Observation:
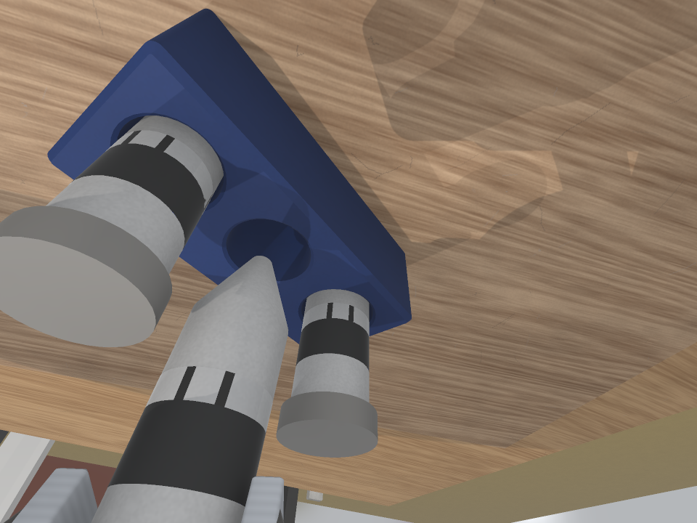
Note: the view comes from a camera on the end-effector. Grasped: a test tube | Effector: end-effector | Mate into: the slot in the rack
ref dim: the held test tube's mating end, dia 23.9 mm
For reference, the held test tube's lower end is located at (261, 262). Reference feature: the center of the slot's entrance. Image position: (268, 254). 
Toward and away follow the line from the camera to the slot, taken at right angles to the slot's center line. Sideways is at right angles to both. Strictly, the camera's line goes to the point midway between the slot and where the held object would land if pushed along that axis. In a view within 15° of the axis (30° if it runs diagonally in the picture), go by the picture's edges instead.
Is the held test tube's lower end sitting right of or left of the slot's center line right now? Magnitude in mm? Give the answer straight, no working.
Left, 1.2 mm
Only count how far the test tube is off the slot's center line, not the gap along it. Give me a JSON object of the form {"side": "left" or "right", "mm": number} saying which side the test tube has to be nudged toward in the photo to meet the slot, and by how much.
{"side": "right", "mm": 1.2}
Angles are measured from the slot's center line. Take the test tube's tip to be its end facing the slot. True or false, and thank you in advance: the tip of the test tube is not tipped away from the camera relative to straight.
True
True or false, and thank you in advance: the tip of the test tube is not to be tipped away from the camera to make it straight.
False
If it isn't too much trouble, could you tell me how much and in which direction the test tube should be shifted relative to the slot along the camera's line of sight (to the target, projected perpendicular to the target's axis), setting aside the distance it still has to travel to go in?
4.1 mm away from the camera
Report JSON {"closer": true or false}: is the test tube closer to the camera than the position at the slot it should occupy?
{"closer": true}
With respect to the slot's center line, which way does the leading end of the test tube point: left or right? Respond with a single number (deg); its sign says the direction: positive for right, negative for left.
1
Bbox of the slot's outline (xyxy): [225, 221, 310, 283]
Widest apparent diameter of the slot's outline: 87 px
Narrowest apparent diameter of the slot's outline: 60 px
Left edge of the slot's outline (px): (225, 242)
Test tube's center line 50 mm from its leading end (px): (198, 448)
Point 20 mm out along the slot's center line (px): (253, 304)
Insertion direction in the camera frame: [0.04, -0.70, 0.72]
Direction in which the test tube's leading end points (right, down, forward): [0.08, -0.71, 0.70]
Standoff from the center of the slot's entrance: 8.0 mm
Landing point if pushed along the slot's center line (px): (267, 244)
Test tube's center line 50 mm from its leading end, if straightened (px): (205, 446)
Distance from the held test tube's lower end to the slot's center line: 4.3 mm
